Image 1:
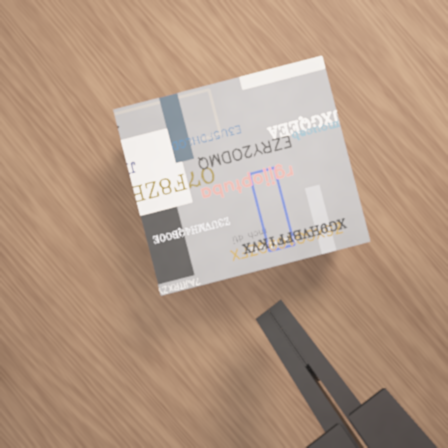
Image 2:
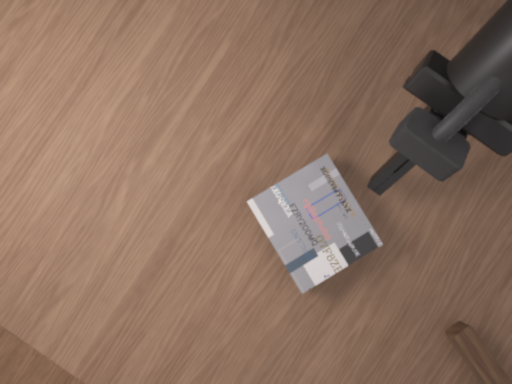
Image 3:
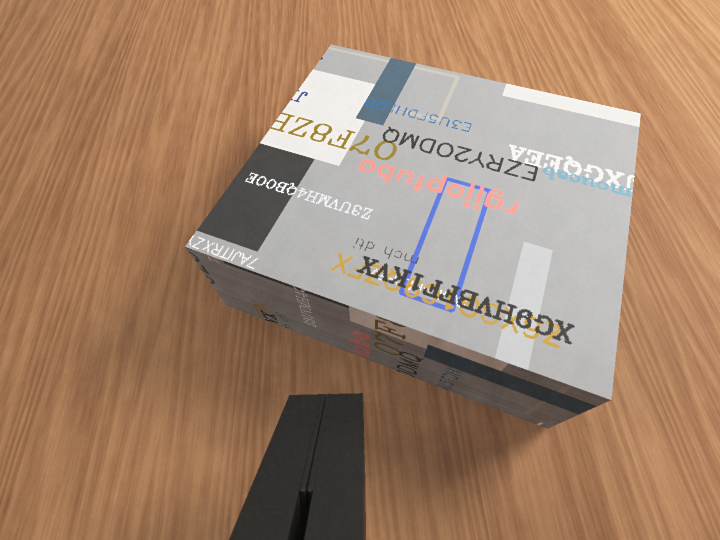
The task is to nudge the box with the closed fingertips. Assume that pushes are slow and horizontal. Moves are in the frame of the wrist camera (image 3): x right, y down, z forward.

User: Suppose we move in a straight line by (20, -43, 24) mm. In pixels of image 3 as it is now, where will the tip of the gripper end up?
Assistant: (397, 263)

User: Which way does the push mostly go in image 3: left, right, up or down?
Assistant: up

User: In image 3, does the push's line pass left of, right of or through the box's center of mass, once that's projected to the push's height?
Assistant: Through it

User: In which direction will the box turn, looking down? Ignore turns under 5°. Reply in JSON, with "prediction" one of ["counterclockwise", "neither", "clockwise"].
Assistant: {"prediction": "neither"}
